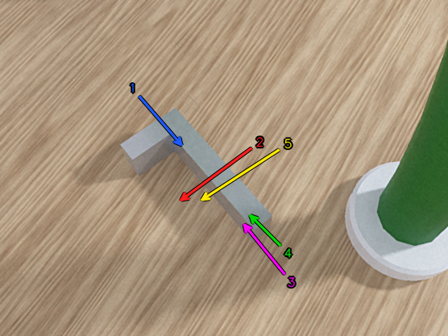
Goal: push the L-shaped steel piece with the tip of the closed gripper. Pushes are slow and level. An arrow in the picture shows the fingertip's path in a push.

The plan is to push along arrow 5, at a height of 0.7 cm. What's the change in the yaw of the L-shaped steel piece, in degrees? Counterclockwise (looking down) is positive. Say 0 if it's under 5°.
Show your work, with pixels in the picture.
The push goes from [278, 150] to [202, 199].
In the picture, it goes mostly left.
The center of mass is at [197, 167]. Projected to the push's height, it's at [198, 171].
The push's line passes below the center of mass.
Pushing left, below the center of mass, turns it clockwise.
Answer: -35
